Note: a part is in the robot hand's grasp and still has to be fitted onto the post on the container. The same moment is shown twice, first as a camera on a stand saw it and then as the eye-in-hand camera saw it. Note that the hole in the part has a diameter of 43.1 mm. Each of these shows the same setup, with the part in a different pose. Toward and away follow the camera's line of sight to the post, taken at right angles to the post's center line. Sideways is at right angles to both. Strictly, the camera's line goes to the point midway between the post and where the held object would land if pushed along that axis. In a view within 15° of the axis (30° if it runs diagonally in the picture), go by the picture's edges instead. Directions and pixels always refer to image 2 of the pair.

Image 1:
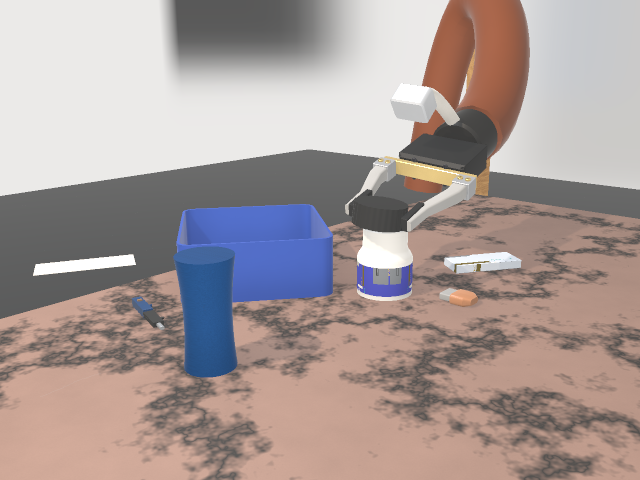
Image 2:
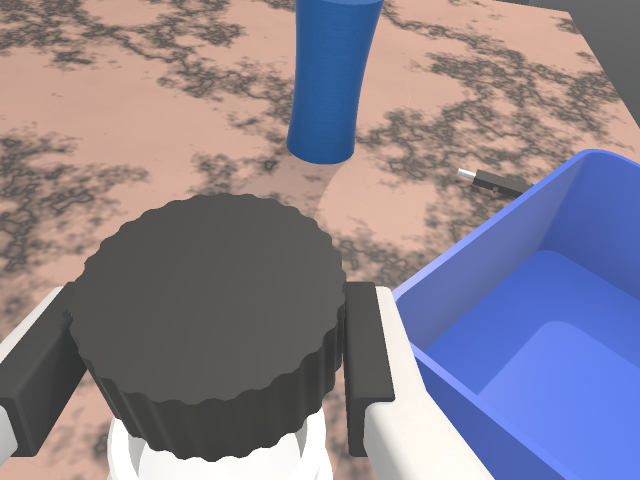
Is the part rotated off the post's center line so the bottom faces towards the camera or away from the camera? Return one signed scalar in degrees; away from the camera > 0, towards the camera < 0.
2
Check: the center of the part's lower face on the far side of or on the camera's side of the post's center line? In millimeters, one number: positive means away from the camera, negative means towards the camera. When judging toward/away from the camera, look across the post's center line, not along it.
15

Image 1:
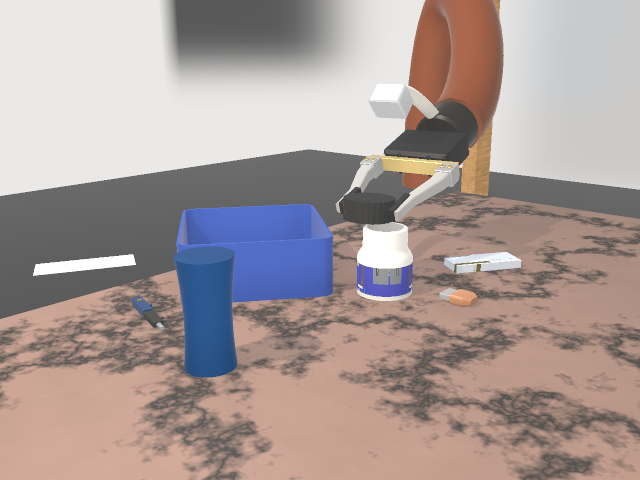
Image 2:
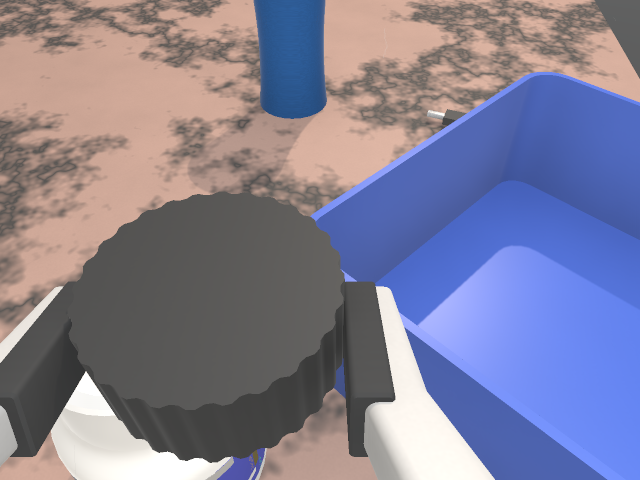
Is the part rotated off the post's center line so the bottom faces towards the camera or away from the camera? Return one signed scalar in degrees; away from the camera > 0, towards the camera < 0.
1
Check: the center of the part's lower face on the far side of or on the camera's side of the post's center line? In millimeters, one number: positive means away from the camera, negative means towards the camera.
-16

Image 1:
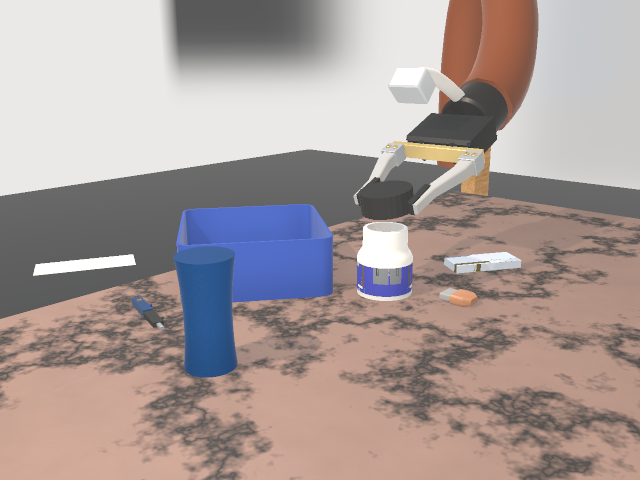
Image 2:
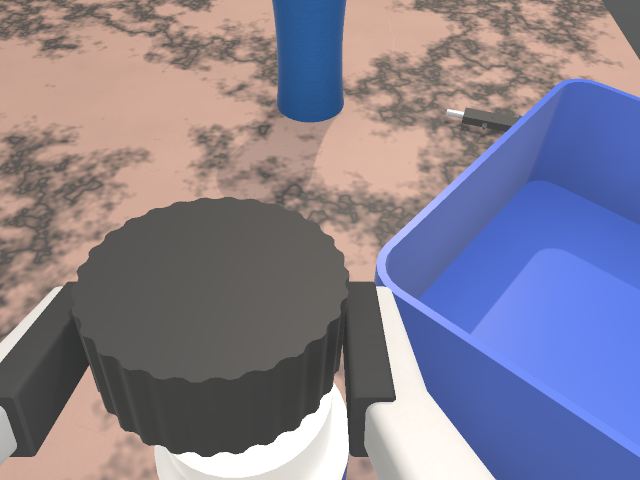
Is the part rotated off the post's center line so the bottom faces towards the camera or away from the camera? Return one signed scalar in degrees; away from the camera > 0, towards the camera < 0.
-9

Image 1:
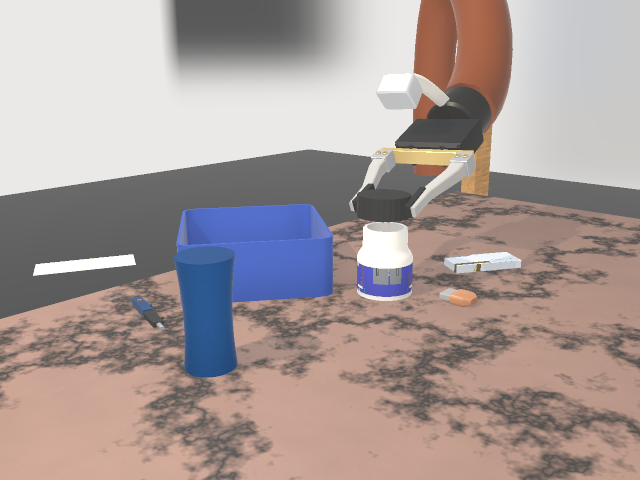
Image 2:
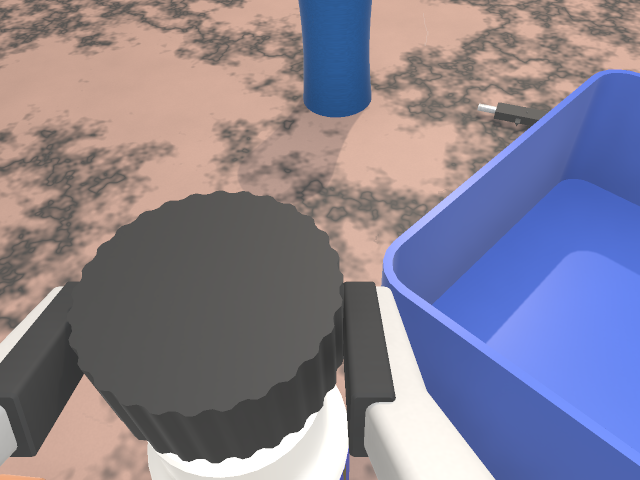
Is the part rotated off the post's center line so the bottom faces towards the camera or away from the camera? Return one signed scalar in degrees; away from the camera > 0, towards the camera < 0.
1
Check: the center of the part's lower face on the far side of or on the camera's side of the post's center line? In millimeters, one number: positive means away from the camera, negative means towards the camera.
2

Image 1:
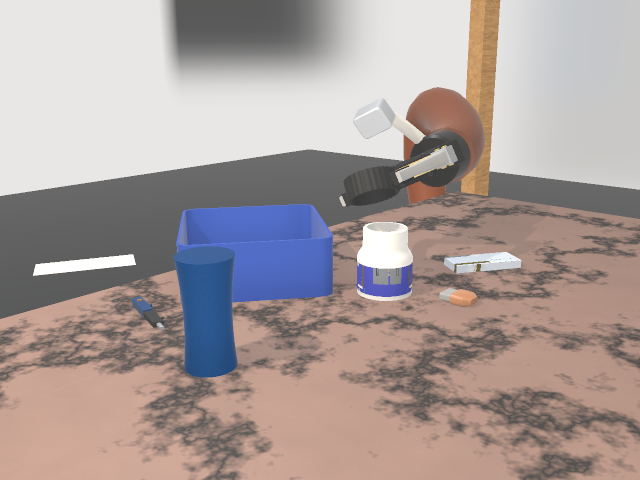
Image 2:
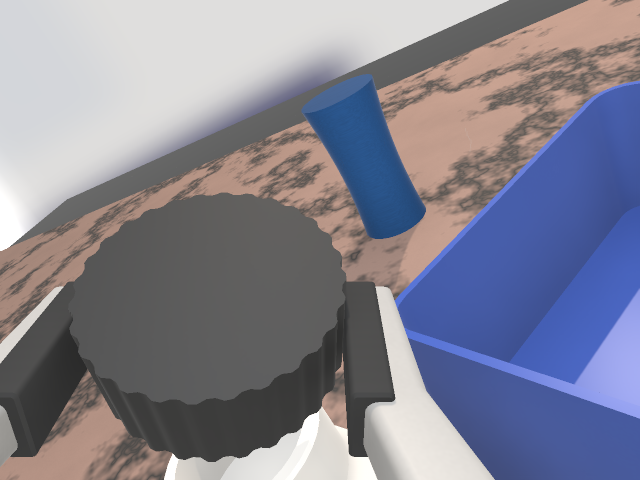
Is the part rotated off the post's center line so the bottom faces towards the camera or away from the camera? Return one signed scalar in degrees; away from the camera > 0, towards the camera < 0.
29
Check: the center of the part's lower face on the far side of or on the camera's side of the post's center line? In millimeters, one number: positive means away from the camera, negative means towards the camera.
-7

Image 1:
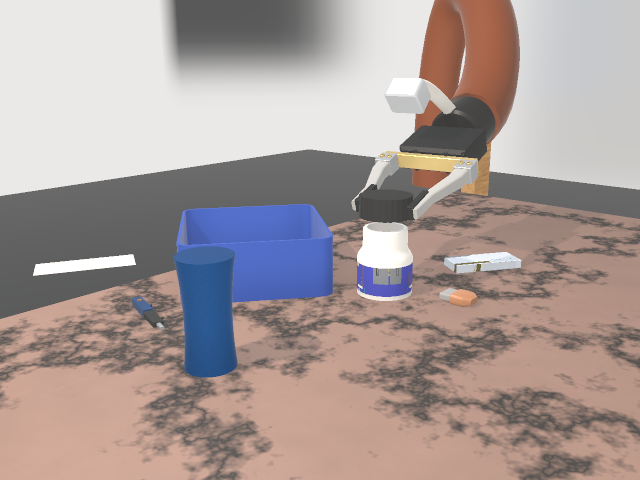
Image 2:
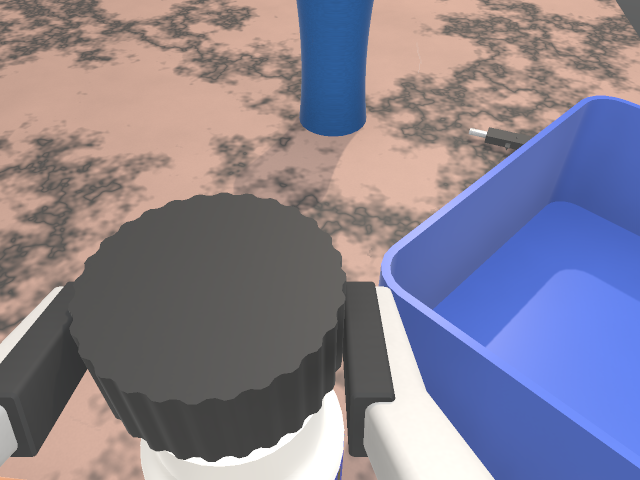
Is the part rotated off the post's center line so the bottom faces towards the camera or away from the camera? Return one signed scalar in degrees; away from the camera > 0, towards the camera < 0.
0
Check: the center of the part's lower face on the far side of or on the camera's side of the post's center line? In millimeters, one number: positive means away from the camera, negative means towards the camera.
0
